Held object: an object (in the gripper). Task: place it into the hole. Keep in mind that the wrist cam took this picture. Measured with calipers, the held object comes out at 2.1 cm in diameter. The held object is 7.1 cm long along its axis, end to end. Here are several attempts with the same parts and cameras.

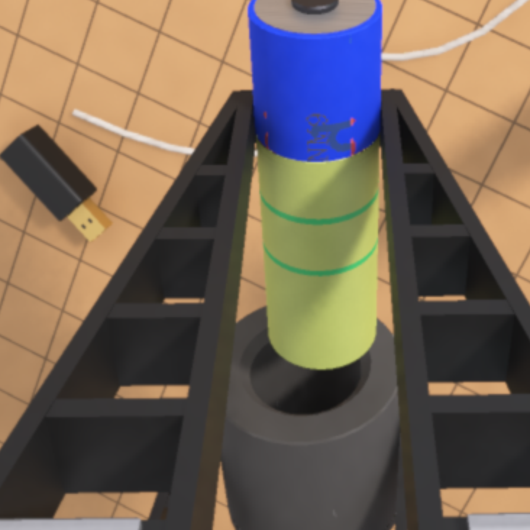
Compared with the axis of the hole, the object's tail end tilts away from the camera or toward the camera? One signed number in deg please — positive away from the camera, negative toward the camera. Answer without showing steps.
-1
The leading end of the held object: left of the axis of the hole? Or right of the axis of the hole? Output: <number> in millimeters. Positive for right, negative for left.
3.9
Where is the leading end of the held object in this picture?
[322, 329]
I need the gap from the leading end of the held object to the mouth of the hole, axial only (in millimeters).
13.1 mm

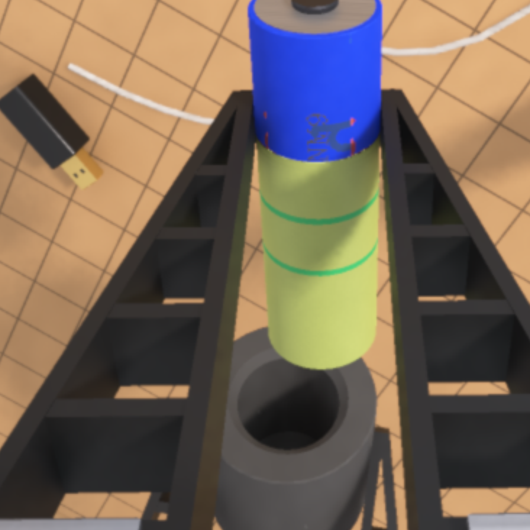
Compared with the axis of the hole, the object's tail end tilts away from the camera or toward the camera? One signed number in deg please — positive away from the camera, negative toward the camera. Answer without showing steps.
10
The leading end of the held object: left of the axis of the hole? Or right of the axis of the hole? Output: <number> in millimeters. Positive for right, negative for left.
6.7
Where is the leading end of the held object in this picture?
[322, 329]
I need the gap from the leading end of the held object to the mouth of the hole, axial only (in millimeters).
36.0 mm

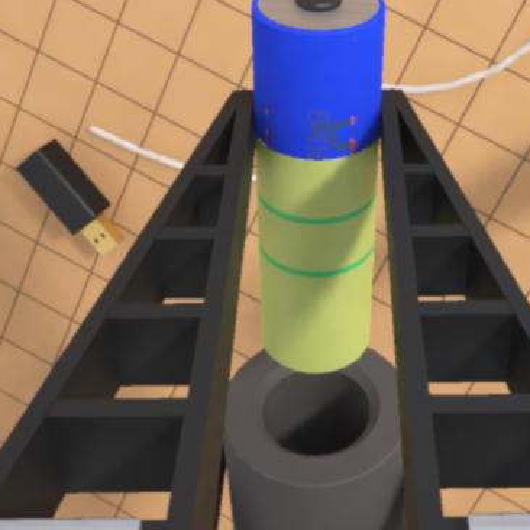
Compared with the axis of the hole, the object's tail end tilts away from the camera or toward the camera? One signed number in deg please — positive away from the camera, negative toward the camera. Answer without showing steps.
2
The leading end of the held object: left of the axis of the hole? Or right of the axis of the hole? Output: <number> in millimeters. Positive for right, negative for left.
0.3
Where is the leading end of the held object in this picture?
[315, 333]
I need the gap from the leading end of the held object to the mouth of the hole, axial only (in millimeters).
24.9 mm
